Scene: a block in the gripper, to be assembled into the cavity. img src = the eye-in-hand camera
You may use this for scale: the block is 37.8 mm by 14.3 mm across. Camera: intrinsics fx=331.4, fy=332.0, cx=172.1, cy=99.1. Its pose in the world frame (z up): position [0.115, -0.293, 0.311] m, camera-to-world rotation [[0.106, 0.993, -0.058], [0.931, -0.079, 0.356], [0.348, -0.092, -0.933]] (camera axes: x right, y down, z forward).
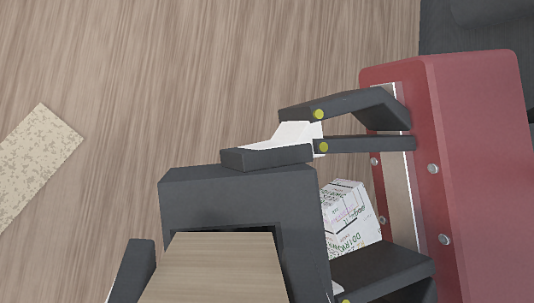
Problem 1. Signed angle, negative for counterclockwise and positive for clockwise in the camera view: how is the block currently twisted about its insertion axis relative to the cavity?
2.4°

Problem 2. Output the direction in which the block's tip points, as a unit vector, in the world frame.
[0.01, 0.54, -0.84]

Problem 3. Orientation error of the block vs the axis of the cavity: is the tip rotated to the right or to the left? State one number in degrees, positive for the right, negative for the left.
4.2

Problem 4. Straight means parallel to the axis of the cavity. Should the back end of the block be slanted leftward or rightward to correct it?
It should be slanted rightward.

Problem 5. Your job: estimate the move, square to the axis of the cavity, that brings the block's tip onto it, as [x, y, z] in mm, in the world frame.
[2.5, 0.9, 0.5]

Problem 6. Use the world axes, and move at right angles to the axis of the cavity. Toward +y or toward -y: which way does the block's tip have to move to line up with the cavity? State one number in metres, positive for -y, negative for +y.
-0.0009

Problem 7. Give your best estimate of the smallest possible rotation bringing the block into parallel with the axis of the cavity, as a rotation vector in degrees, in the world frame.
[-4, 0, 0]

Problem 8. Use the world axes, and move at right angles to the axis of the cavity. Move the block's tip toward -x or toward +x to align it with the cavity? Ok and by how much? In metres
0.0025 m +x

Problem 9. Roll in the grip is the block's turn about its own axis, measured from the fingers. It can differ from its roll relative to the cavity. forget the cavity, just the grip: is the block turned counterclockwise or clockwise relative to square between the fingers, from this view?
counterclockwise

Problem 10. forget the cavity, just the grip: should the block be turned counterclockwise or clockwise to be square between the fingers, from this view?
clockwise

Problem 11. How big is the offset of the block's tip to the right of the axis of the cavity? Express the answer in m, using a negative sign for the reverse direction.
-0.0011

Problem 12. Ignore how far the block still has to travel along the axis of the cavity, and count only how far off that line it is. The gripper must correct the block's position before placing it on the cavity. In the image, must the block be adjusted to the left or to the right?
To the right

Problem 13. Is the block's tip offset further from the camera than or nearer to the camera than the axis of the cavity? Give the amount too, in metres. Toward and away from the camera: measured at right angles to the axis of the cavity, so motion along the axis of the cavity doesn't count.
0.0024 m nearer

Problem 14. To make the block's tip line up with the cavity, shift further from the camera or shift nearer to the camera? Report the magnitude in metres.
0.0024 m further

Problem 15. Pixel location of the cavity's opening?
(227, 252)

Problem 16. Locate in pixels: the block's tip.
(224, 250)

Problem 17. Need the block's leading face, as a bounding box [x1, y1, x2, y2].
[177, 232, 273, 268]

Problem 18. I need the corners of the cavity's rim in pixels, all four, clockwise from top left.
(174, 233), (275, 226), (281, 272), (179, 277)

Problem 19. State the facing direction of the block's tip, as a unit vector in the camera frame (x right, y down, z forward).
[0.21, 0.04, 0.98]

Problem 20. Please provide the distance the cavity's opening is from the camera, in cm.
15.1 cm

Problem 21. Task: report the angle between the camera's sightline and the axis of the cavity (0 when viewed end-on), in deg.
22.0

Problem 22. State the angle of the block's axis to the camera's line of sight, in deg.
22.0

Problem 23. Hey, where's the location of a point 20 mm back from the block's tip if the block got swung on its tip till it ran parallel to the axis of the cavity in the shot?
(225, 273)

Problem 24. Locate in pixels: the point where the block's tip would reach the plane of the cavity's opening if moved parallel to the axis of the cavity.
(223, 246)

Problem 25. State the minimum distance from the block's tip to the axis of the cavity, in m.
0.0026
